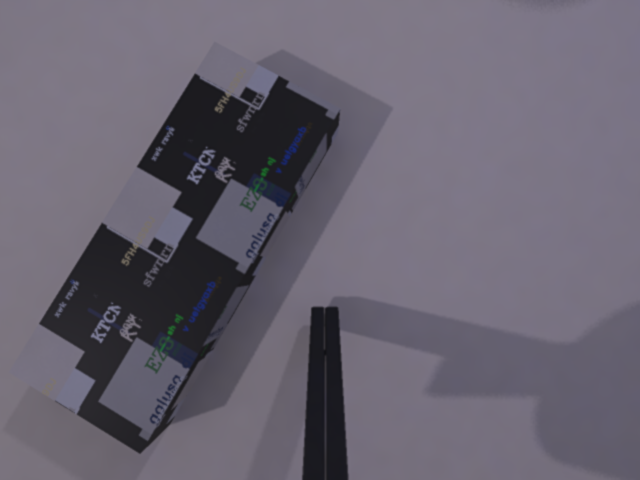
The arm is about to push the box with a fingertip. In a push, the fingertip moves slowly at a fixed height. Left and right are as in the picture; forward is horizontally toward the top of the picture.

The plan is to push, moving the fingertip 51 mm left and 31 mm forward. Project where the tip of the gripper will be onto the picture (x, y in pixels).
(213, 246)

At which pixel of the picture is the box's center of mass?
(191, 239)

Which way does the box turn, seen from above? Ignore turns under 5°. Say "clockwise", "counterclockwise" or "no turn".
no turn
